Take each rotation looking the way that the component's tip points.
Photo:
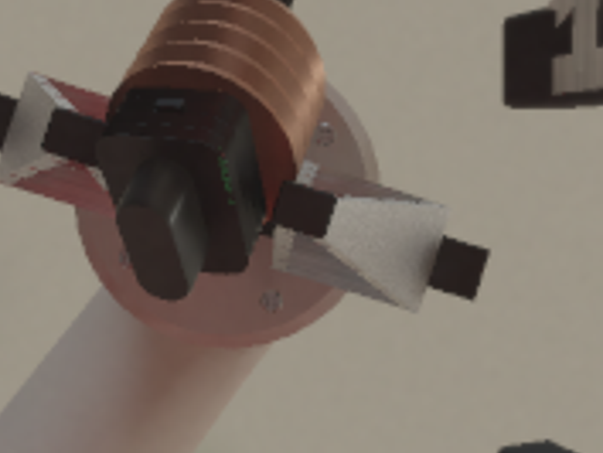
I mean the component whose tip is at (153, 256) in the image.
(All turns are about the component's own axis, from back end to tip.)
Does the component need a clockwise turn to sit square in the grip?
no
